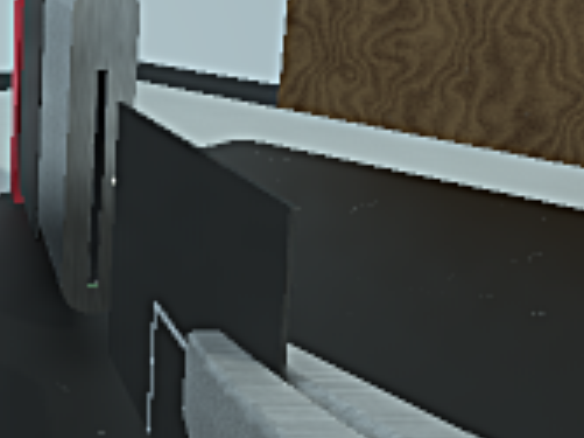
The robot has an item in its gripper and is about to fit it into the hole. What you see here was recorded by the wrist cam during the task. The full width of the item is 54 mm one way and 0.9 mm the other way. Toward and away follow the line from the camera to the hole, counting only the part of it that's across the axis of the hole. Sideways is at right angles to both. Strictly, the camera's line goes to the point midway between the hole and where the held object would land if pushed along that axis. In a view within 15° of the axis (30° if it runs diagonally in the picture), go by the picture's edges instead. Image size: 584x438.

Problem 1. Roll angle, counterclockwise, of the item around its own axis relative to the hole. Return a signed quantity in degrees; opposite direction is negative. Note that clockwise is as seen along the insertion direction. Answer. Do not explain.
0
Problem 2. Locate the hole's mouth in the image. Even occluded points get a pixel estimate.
[97, 180]
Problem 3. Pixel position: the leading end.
[114, 229]
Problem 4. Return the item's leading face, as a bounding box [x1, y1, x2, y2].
[107, 108, 121, 344]
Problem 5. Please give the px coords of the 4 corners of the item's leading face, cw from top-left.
[117, 108], [121, 108], [111, 344], [107, 344]
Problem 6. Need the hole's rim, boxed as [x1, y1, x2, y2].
[88, 71, 107, 284]
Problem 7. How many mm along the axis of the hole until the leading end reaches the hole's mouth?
Can't tell exactly from this far: about 27 to 51 mm. A closer look would help.
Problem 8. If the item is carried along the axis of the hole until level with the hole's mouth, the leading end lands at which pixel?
[86, 180]
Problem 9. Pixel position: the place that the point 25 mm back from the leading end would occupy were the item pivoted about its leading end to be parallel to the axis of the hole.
[141, 274]
